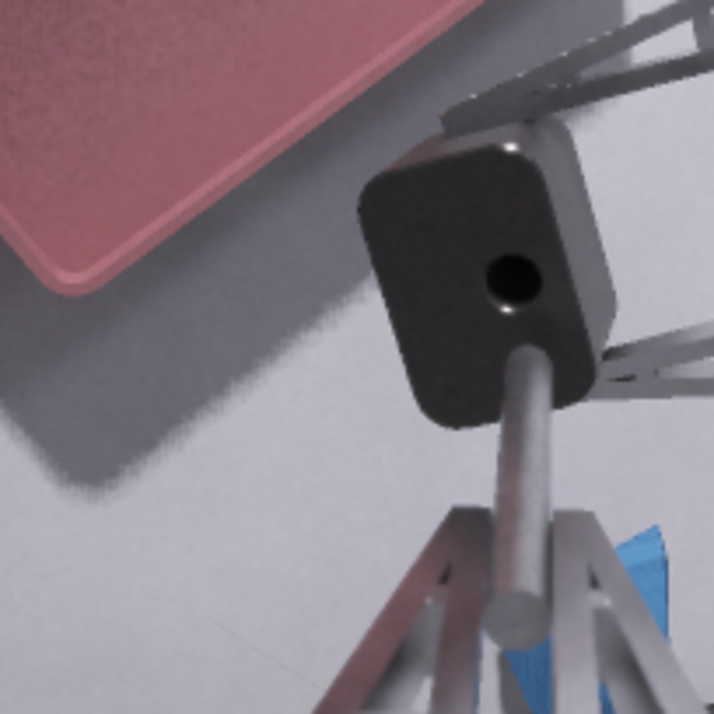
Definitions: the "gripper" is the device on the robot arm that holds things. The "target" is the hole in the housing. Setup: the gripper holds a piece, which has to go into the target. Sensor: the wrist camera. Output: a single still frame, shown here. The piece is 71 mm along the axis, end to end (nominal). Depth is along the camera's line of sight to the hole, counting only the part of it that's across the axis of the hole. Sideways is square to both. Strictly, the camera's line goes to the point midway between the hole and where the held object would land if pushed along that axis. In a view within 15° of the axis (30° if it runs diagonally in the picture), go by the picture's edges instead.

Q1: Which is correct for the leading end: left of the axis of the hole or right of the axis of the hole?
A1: Right
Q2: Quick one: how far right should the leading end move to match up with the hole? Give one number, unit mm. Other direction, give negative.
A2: -7.9
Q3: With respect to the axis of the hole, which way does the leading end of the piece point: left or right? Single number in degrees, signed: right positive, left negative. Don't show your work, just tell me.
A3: -8
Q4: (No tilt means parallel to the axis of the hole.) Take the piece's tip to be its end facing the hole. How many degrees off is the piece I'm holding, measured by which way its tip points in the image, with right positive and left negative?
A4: -8°
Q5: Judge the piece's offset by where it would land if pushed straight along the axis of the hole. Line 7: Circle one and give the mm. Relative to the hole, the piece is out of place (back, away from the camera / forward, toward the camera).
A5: Back, away from the camera, 7.2 mm
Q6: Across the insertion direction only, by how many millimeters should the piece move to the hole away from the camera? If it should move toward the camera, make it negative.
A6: -7.2 mm
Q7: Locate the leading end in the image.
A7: (528, 366)
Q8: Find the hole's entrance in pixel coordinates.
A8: (512, 283)
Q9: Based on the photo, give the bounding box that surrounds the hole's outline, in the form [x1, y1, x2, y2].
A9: [485, 256, 540, 309]
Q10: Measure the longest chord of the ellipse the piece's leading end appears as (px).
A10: 45 px
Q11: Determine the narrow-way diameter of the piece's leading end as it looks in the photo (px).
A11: 42 px
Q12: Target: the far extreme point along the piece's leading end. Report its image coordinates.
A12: (517, 385)
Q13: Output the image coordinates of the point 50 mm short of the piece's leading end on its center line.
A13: (522, 522)
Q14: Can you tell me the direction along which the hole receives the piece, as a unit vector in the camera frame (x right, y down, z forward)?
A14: [0.12, -0.25, 0.96]
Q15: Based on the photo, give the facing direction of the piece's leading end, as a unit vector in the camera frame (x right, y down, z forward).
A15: [-0.03, -0.26, 0.96]
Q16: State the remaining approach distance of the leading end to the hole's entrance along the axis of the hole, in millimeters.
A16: 8.4 mm
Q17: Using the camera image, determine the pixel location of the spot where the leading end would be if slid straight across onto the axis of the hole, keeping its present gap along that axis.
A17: (502, 298)
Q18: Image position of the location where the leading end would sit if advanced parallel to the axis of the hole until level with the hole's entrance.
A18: (537, 348)
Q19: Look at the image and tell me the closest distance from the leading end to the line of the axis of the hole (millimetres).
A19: 10.6 mm
